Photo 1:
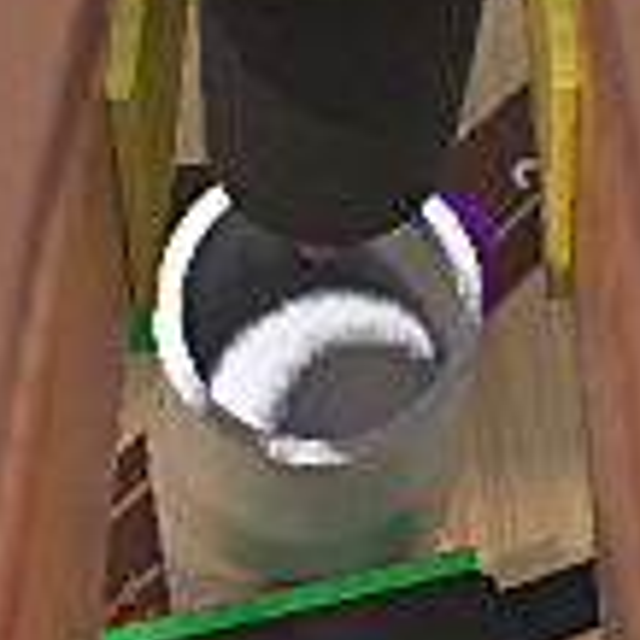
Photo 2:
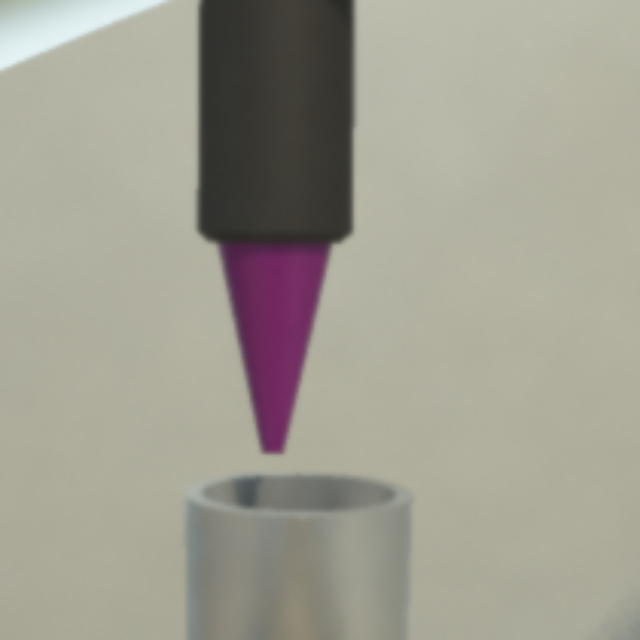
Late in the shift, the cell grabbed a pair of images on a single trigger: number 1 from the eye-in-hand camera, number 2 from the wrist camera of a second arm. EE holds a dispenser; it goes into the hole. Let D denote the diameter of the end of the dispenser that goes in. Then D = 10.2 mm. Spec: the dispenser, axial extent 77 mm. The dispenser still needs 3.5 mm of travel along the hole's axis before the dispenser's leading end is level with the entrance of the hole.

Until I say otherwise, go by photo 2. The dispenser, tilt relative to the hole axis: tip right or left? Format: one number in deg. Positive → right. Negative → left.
-0.2
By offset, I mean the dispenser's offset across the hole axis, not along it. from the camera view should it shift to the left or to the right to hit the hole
to the right
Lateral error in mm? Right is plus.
-2.3 mm
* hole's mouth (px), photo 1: [320, 302]
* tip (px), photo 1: [320, 247]
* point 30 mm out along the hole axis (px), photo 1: [336, 118]
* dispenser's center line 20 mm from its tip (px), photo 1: [330, 124]
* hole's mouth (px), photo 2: [298, 492]
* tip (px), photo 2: [272, 452]
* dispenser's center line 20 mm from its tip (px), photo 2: [274, 227]
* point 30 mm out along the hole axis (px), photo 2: [301, 154]
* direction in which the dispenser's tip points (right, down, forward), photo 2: [-0.01, 0.97, 0.25]
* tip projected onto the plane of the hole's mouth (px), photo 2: [272, 491]
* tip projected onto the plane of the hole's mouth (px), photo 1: [319, 265]
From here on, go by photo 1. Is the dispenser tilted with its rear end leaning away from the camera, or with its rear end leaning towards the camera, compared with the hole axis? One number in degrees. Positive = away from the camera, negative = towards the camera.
-0.2
